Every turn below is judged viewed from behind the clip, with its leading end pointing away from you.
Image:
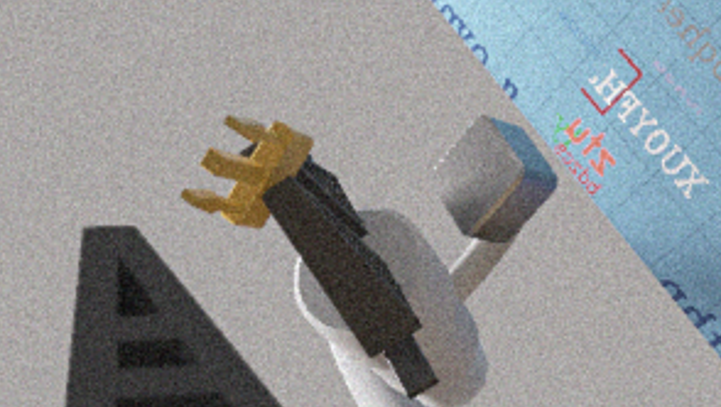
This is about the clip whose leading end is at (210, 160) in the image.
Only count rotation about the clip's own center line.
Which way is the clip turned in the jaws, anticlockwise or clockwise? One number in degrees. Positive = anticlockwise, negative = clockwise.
-20
